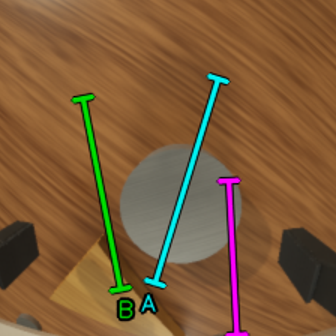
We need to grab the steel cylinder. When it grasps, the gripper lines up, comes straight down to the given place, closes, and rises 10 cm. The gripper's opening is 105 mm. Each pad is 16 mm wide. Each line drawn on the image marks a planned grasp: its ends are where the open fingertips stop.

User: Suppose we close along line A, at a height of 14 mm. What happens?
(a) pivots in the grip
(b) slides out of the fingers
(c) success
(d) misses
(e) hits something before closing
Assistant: c
